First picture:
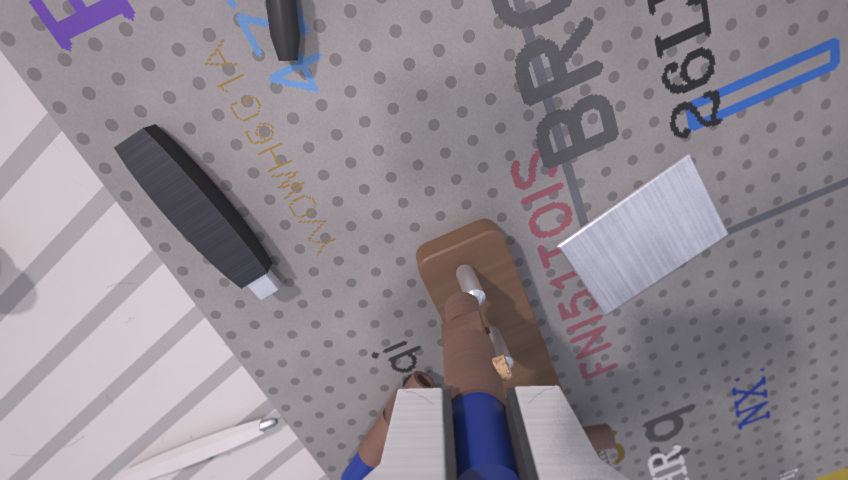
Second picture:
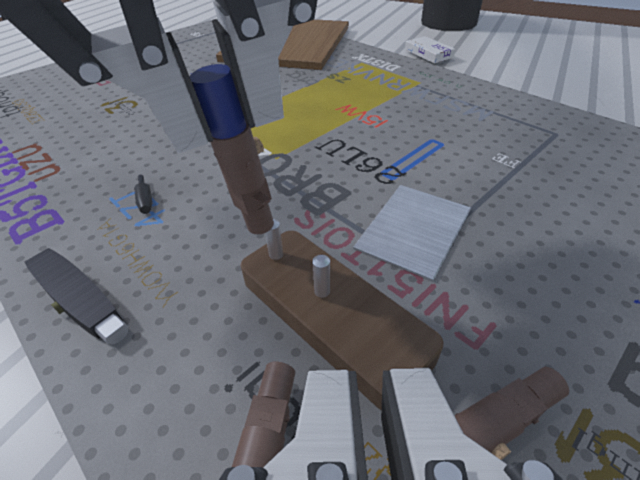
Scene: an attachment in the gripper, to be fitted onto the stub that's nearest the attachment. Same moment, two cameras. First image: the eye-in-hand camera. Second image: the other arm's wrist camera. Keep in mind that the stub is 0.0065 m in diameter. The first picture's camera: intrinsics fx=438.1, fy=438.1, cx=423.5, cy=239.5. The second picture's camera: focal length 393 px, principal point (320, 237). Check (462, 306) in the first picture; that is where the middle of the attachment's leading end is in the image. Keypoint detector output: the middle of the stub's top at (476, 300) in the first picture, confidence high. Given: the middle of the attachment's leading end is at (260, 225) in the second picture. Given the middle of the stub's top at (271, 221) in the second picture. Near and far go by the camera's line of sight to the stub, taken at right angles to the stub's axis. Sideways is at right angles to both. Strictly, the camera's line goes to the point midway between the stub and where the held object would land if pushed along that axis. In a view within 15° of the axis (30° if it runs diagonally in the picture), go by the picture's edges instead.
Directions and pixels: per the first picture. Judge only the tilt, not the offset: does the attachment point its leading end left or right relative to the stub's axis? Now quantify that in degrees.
right, 6 degrees

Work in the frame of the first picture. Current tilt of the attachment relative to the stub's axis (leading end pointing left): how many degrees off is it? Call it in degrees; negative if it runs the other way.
-6

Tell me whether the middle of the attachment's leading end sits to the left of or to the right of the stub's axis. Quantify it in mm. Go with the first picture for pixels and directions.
left, 5.0 mm

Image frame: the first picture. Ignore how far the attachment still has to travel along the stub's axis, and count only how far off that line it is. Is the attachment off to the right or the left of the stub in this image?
The left

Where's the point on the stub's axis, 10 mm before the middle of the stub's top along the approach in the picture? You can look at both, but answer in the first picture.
(483, 317)

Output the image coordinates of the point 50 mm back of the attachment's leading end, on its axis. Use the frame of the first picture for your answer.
(479, 428)

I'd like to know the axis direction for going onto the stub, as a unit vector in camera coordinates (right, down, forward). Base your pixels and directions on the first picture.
[-0.11, -0.38, 0.92]

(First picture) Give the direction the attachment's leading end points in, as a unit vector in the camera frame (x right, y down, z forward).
[0.01, -0.39, 0.92]

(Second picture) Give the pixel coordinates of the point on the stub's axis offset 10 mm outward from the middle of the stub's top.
(268, 202)

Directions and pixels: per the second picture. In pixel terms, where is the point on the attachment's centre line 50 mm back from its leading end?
(223, 115)

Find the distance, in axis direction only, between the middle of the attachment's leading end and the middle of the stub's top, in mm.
0.7 mm

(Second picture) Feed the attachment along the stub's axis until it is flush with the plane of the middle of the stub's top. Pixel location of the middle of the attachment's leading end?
(261, 226)

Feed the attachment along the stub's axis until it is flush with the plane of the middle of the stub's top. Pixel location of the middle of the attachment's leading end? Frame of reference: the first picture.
(461, 305)

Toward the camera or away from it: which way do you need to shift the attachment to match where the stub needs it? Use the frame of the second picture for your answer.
Away

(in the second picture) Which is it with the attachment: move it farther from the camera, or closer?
Move it farther from the camera, 2.2 mm.
